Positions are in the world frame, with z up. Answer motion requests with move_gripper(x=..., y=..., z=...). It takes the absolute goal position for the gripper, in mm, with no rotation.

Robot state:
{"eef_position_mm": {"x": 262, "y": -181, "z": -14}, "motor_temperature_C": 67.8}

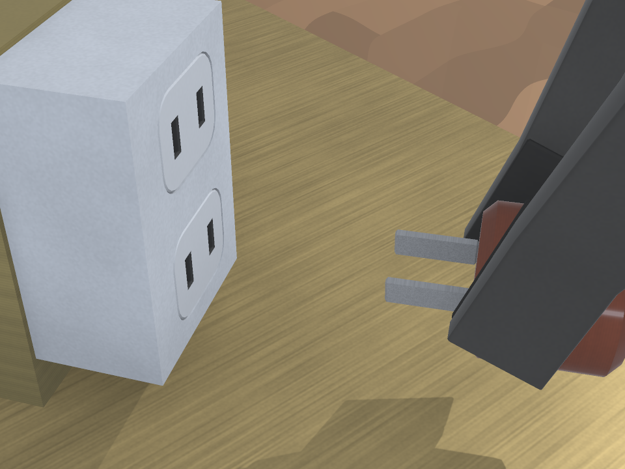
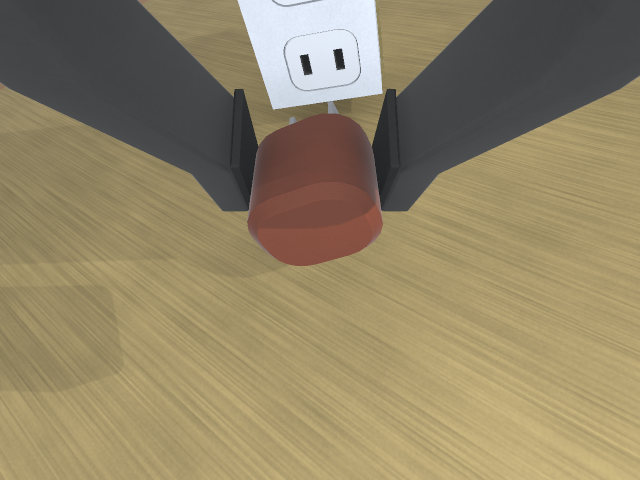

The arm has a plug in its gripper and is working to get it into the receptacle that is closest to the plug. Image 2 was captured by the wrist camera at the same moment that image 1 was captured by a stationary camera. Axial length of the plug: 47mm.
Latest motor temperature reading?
67.8 C
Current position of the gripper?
{"x": 262, "y": -181, "z": -14}
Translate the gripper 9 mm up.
move_gripper(x=262, y=-181, z=-5)
